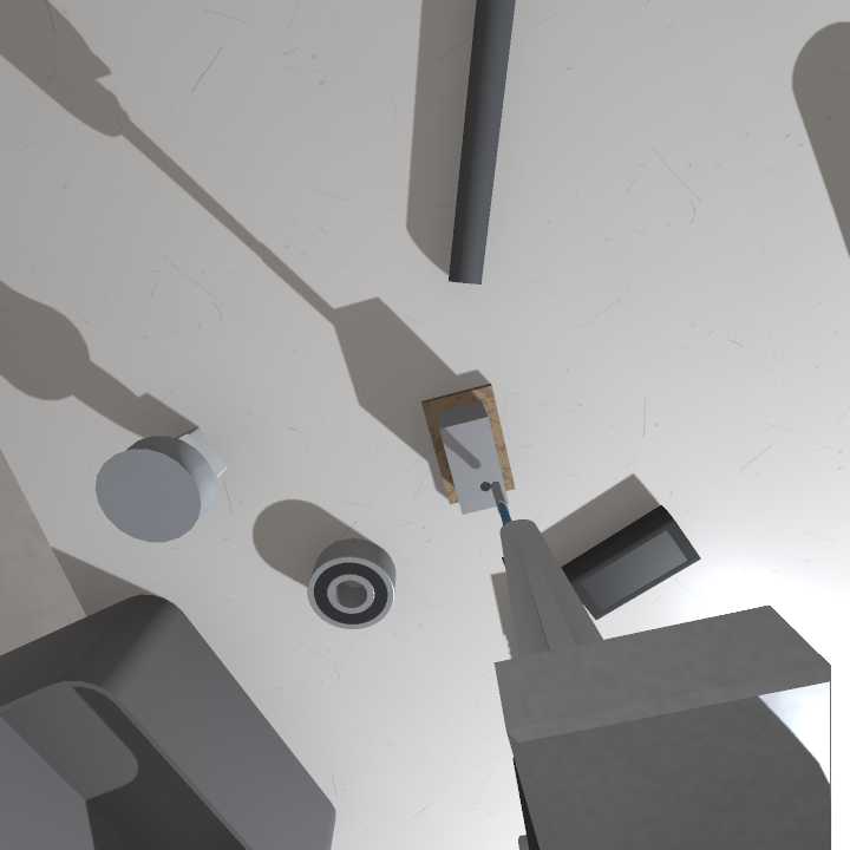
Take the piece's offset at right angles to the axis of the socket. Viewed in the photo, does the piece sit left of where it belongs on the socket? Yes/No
No
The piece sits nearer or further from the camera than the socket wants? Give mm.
Nearer, 1.4 mm.
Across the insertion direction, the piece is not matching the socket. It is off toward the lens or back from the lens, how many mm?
Toward the lens, 1.4 mm.
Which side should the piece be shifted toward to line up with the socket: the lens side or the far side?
the far side
